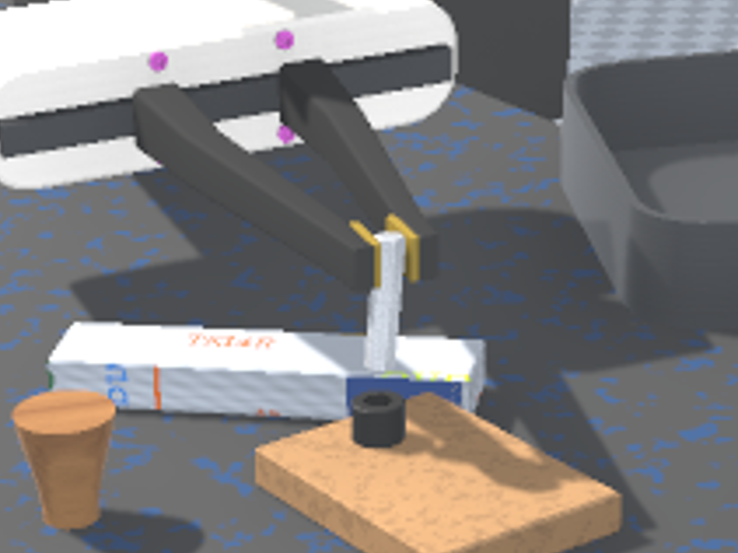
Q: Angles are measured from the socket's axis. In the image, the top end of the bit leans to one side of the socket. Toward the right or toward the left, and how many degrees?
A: Toward the right, 4.9°

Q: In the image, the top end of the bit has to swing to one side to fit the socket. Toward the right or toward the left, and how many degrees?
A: Toward the left, 4.9°
